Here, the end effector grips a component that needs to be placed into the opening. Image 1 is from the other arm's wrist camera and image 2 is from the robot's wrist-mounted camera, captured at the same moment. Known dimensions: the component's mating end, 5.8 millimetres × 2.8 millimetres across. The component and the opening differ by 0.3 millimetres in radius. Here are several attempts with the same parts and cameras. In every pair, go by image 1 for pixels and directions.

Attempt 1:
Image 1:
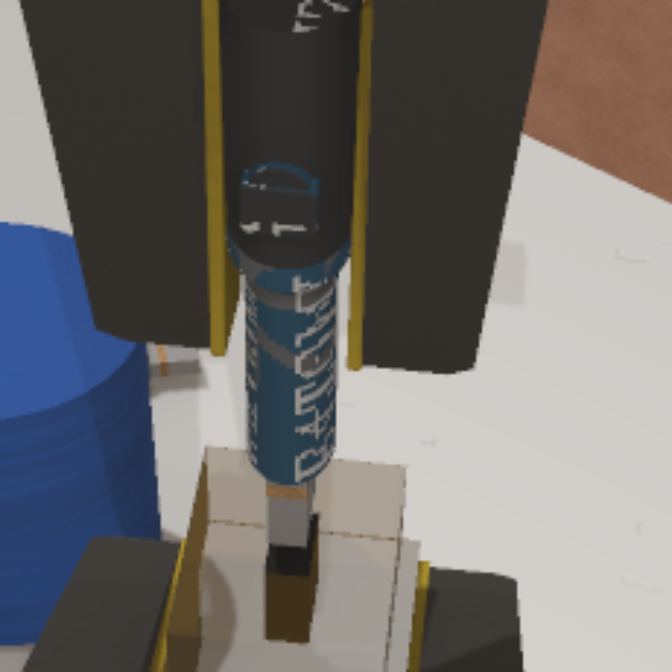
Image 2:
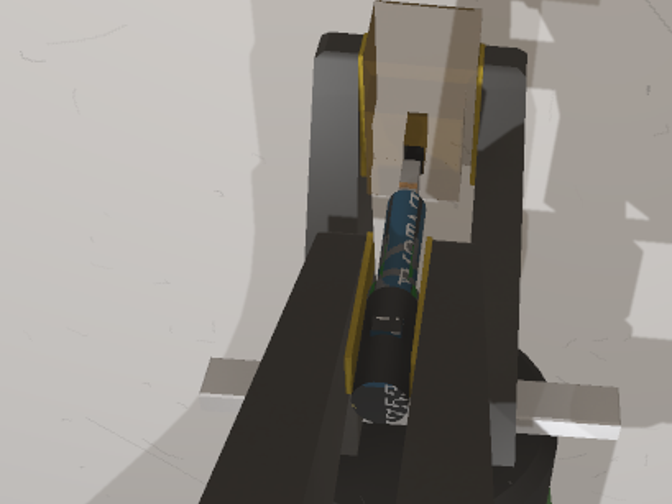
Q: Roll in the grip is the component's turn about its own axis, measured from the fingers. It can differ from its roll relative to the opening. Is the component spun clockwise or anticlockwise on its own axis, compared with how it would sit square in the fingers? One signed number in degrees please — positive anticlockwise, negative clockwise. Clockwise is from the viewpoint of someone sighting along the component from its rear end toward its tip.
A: 0

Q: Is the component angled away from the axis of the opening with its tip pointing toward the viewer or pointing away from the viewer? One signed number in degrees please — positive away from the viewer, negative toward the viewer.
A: 0
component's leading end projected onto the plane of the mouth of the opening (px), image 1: x=291, y=542

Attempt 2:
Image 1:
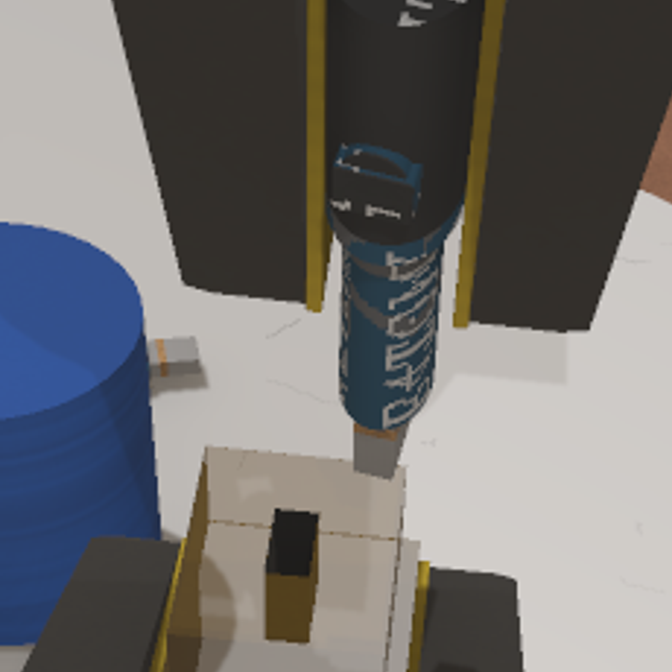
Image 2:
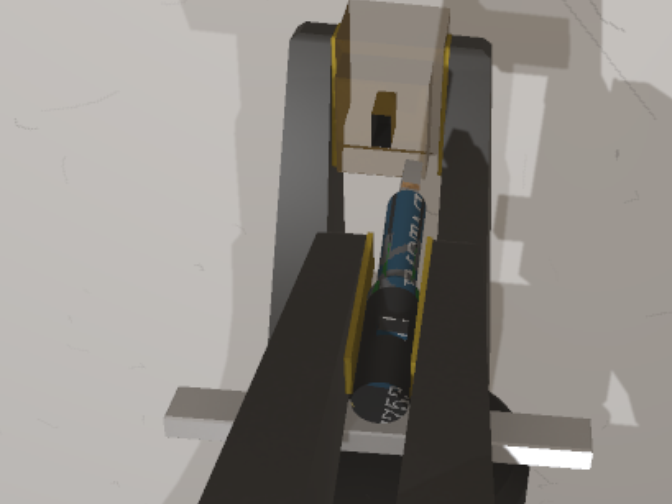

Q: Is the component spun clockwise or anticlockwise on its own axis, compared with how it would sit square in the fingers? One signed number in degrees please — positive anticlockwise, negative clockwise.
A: -9

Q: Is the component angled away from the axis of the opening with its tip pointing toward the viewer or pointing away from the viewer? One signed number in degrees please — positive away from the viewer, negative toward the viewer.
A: 11
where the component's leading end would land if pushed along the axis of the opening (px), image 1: x=377, y=551

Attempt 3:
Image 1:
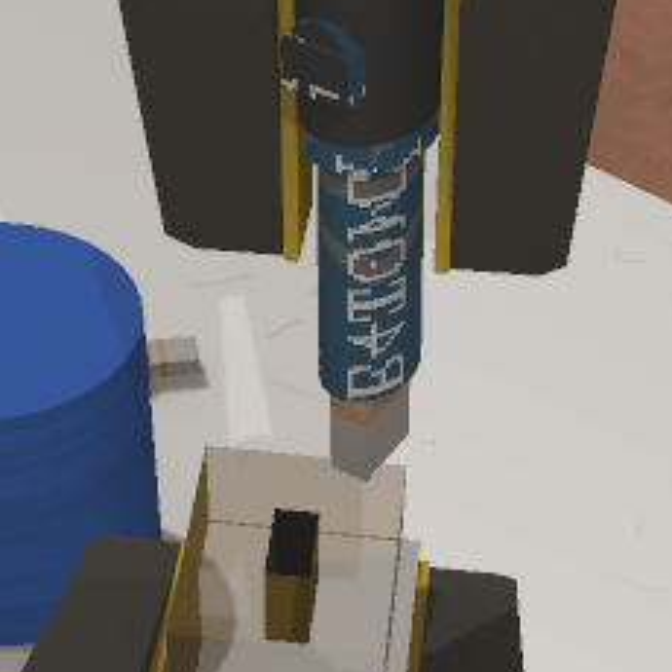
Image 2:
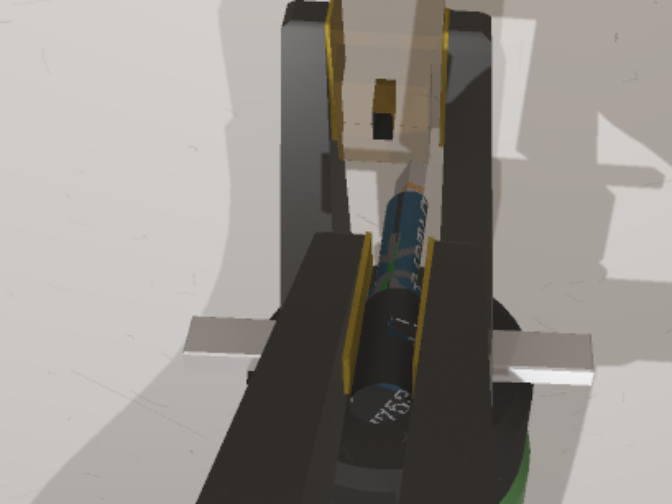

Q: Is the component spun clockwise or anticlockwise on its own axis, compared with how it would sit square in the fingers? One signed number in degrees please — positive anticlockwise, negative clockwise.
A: -26

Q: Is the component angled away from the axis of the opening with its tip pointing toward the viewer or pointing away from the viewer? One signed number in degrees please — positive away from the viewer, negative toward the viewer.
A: -4
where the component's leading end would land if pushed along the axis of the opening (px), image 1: x=365, y=546

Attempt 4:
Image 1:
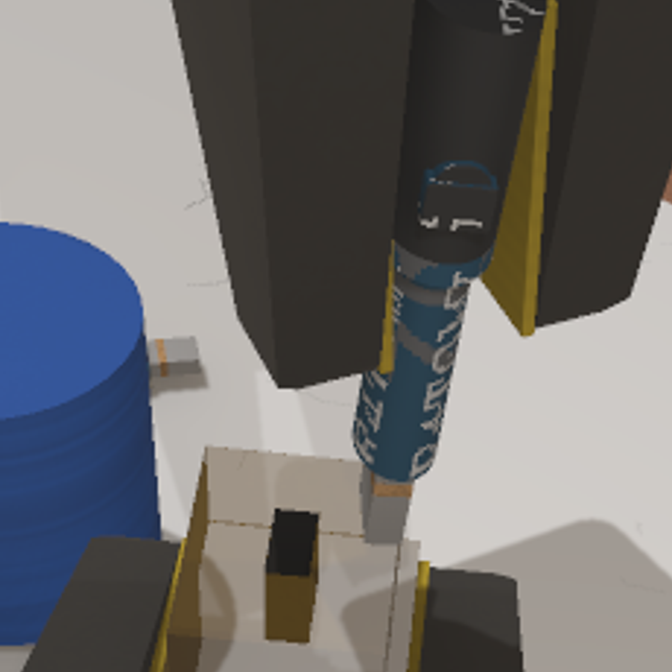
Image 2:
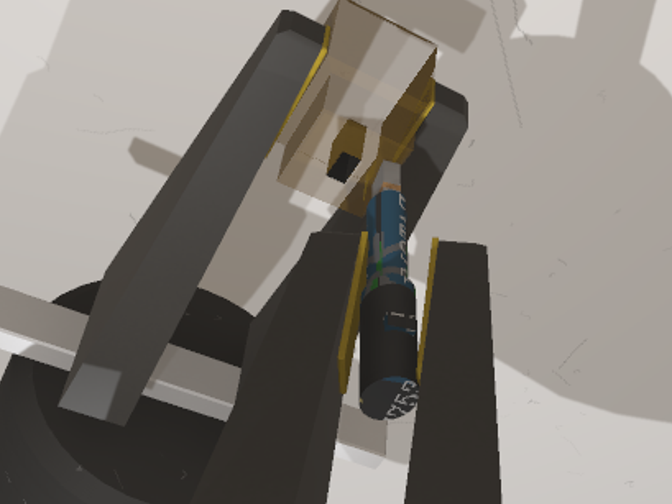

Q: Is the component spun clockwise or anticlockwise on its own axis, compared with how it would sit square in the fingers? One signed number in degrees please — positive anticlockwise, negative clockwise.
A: -18

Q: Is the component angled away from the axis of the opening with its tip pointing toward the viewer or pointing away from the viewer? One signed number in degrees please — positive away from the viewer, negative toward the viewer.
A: -3
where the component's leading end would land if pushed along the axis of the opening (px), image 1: x=379, y=521

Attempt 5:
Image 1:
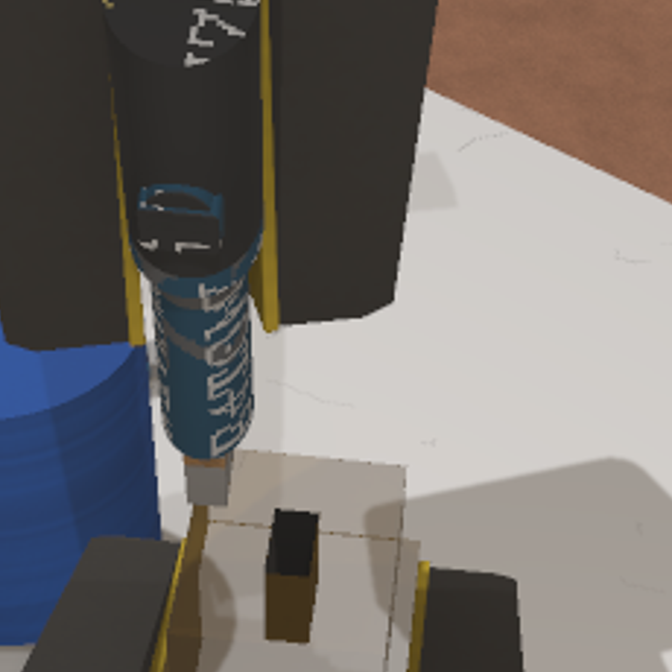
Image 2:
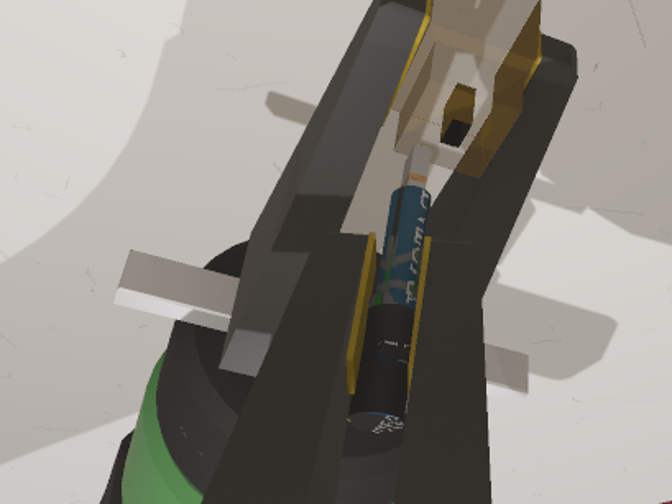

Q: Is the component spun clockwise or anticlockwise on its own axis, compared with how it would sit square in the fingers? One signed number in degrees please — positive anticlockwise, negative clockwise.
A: -16

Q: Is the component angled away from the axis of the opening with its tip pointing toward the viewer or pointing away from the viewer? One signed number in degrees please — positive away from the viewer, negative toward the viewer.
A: 10
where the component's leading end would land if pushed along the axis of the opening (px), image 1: x=215, y=534
